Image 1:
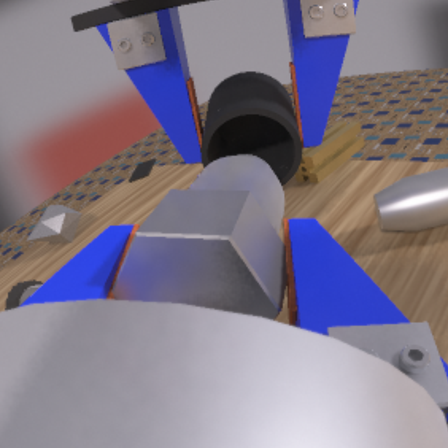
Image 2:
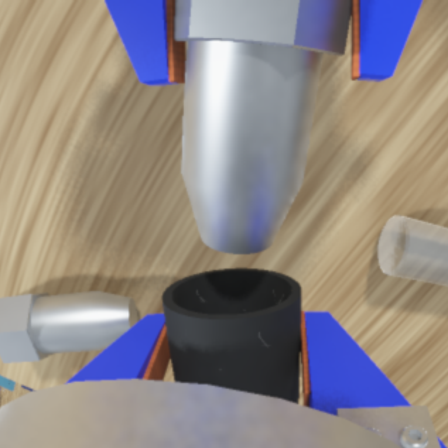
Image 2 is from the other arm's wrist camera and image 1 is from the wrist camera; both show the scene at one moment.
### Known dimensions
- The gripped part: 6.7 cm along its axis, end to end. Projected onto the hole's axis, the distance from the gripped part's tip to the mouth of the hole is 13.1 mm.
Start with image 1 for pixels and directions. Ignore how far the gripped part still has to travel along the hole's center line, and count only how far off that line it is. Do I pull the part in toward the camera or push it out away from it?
Pull it in toward the camera, 2.4 mm.
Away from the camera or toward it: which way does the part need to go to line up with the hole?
toward
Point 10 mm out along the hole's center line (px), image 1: (251, 169)
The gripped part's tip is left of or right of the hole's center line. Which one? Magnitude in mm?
1.5 mm left
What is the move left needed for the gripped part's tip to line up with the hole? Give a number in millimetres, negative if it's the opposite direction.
-1.5
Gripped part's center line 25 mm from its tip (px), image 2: (246, 136)
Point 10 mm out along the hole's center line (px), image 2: (229, 251)
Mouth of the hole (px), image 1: (251, 154)
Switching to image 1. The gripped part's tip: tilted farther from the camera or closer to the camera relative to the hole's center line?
Farther
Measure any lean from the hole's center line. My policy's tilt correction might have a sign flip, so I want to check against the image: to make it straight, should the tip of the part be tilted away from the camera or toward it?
The tip should be tilted toward the camera.
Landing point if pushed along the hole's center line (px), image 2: (239, 286)
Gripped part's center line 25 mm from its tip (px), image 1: (232, 213)
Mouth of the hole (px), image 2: (231, 289)
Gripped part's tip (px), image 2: (237, 236)
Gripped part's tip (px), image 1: (247, 180)
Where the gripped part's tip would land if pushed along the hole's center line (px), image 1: (247, 160)
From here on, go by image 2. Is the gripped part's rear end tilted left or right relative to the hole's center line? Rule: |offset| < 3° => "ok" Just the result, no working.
Right
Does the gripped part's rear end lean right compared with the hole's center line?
Yes
